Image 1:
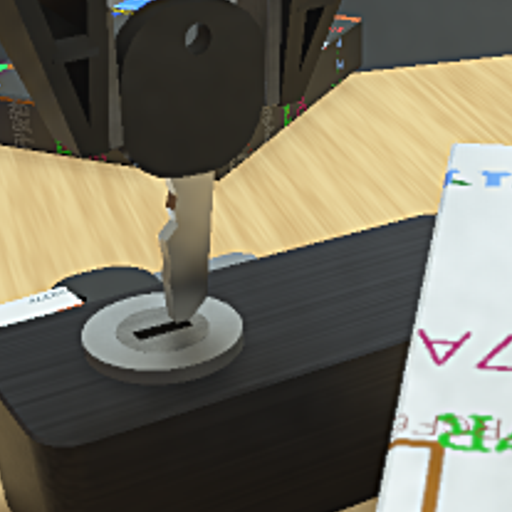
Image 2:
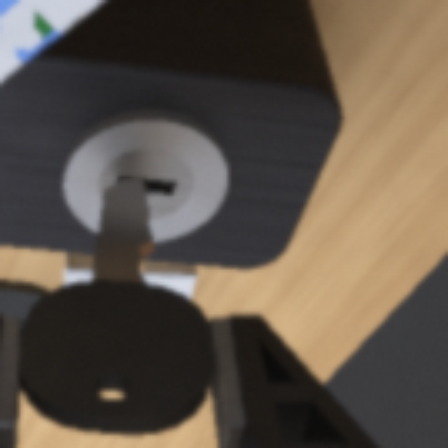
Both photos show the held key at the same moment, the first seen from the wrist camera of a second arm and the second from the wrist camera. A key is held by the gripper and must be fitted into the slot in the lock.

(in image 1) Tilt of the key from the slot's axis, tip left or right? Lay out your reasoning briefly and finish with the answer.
Tip at (179, 317)
30 mm back along its center line: (187, 123)
If it were straight, that would be at (153, 119)
The difference has a component of 32.8 px right
At about 7.43 px/mm, that's 32.8 / 7.43 = 4.4 mm
Its back end leans asin(4.4 / 30) = 8° that way, so its tip points left
Answer: Left

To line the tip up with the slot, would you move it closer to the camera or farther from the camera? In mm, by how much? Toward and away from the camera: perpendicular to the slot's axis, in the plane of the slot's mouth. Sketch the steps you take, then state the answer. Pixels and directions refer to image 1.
Image 1: tip at (179, 317), slot at (162, 329)
Image 2: tip at (133, 185), slot at (145, 185)
Let g be the gap along the axis, d the offset away from image 1's camera, and s the offset to the right in image 1
s ≈ 2.7 mm
In image 1 it looks 1.5 mm out along the axis: 0.88 g + 0.47 d = 1.5
In image 2 it looks -1.8 mm across the axis (right is positive): -0.59 d - 0.81 s = -1.8
Solving: g = 2.1 mm, d = -0.7 mm
Answer: 0.7 mm farther

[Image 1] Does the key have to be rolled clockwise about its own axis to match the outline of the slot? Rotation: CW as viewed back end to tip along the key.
Yes
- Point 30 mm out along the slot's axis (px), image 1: (135, 134)
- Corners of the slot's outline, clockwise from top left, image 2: (117, 174), (177, 181), (173, 195), (114, 189)
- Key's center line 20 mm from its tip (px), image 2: (124, 273)
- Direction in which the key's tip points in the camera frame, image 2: [0.10, -0.68, 0.73]
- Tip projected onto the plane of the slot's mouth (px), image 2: (133, 175)
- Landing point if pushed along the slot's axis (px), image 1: (180, 329)
